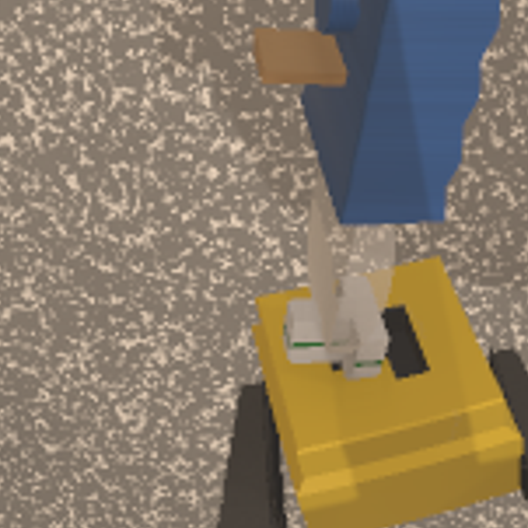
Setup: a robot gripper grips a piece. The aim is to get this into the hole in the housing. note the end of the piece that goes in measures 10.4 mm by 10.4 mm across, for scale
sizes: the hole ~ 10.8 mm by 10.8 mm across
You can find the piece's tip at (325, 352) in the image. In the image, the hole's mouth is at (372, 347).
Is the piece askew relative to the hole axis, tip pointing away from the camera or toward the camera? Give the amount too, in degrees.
toward, 2°
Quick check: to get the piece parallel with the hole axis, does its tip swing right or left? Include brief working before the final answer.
Tip at (325, 352)
50 mm back along its center line: (398, 16)
If it were straight, that would be at (264, 31)
The difference has a component of 136.0 px right
At about 10.74 px/mm, that's 136.0 / 10.74 = 12.7 mm
Its rear end leans asin(12.7 / 50) = 15° that way, so its tip points left
Answer: right
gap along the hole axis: 1.3 mm
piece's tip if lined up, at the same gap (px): (371, 341)
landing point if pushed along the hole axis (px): (326, 358)
